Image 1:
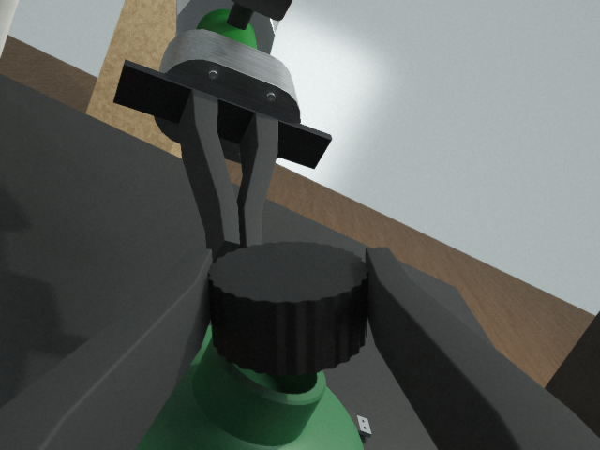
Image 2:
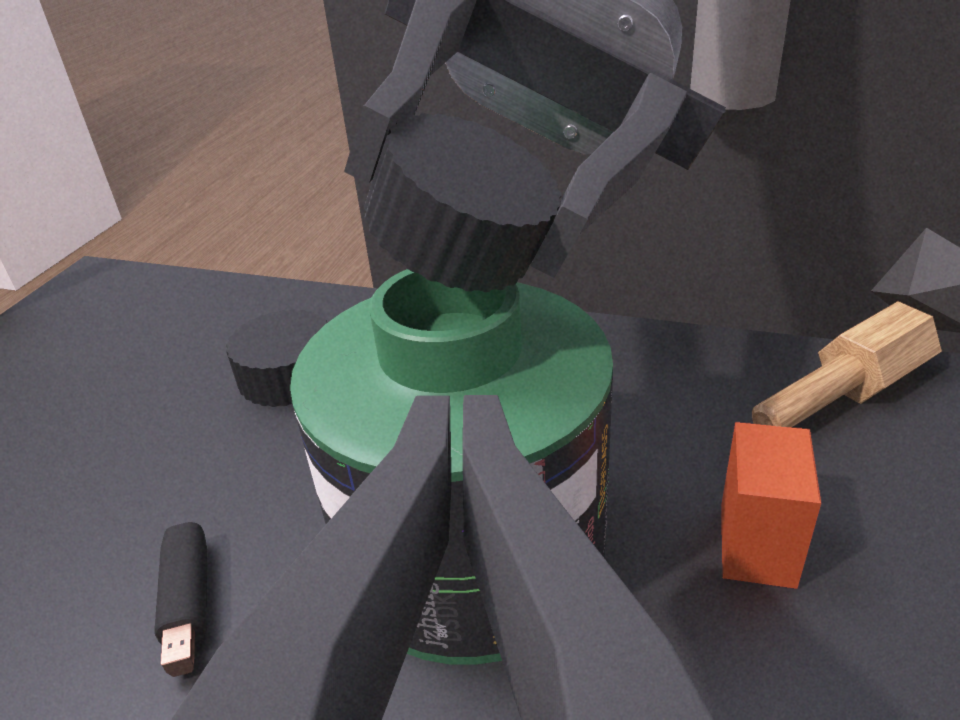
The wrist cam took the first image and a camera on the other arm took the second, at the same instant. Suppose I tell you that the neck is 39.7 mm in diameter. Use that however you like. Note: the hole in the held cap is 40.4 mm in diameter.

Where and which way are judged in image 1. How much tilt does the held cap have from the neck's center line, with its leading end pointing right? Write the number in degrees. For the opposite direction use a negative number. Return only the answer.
25

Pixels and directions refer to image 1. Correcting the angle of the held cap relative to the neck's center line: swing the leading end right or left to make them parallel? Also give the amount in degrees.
left, 25°

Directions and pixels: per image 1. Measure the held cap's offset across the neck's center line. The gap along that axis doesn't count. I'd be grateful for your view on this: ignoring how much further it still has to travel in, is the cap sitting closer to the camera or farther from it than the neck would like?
closer

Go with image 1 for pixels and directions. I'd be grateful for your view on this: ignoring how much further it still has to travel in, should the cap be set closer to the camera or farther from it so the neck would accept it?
farther

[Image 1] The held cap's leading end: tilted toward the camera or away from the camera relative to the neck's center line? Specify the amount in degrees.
away, 6°

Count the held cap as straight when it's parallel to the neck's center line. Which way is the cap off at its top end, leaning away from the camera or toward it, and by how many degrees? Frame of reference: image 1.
Toward the camera, 6°
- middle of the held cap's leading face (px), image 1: (289, 331)
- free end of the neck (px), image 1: (271, 357)
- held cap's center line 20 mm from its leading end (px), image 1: (288, 268)
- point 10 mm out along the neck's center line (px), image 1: (284, 332)
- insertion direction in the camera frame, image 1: [-0.43, 0.86, 0.26]
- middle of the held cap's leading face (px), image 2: (448, 232)
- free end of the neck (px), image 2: (444, 296)
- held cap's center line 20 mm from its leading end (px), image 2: (476, 167)
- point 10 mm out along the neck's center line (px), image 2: (440, 262)
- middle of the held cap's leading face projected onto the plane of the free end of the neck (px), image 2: (453, 281)
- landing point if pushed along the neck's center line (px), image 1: (268, 371)

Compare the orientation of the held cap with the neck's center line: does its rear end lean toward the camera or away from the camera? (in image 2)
toward

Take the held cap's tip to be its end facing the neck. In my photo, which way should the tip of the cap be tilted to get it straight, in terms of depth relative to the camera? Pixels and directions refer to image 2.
Toward the camera
